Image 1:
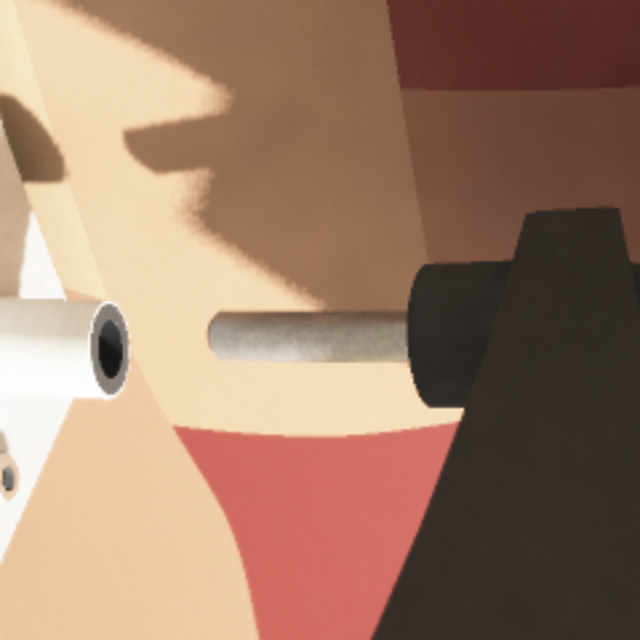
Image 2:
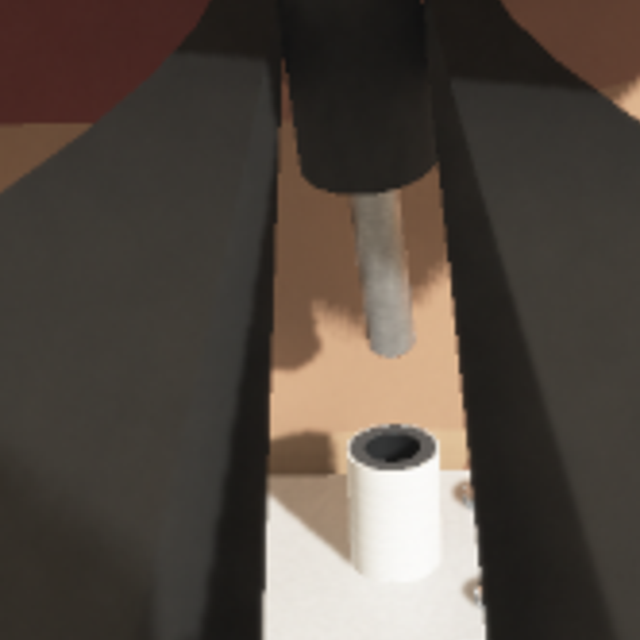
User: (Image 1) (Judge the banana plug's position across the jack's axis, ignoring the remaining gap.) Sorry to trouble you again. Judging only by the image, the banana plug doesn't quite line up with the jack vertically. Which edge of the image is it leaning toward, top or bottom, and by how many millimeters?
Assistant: Top, 1.3 mm
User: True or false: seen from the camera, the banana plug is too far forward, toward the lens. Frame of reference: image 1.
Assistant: False
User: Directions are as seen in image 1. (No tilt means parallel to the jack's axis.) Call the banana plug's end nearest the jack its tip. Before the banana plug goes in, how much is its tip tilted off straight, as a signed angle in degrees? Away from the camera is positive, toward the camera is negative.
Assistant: +8°
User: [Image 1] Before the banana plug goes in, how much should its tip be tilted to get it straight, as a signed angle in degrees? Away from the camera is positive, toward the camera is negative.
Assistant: -8°
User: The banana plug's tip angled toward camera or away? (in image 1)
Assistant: away
